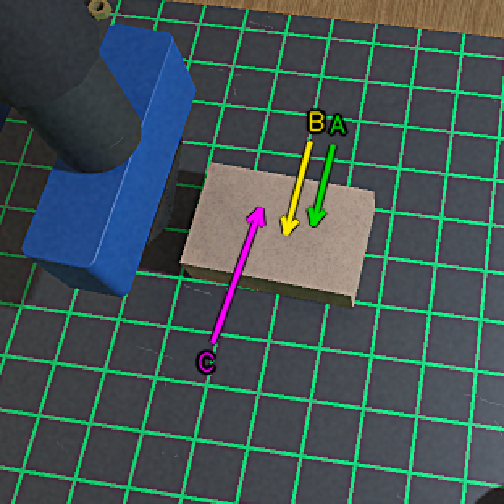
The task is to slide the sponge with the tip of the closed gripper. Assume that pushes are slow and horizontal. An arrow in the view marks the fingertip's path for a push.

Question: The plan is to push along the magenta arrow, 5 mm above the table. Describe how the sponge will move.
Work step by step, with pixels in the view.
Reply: The push goes from [213, 341] to [259, 210].
In the view, it goes mostly up.
The center of mass is at [281, 235]. Projected to the push's height, it's at [283, 240].
The push's line passes left of the center of mass.
Pushing up, left of the center of mass, turns it clockwise.
Answer: It slides, and turns clockwise by about 40° (seen from above).
